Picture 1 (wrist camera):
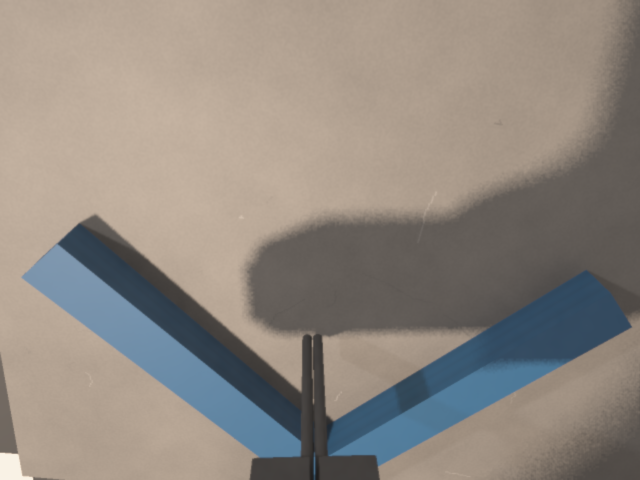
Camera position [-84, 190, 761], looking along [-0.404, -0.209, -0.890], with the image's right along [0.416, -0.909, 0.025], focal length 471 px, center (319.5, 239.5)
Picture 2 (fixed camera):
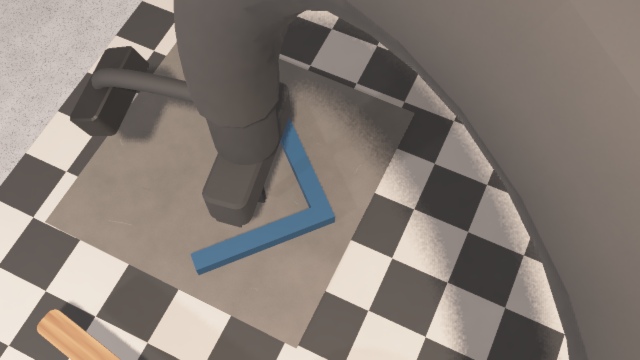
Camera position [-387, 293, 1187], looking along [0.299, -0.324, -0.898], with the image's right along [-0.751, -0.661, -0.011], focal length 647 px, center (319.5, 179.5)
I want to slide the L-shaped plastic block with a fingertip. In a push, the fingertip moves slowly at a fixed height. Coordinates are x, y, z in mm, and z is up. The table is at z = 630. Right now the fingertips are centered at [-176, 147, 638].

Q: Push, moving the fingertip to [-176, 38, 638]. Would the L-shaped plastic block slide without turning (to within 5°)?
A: No.
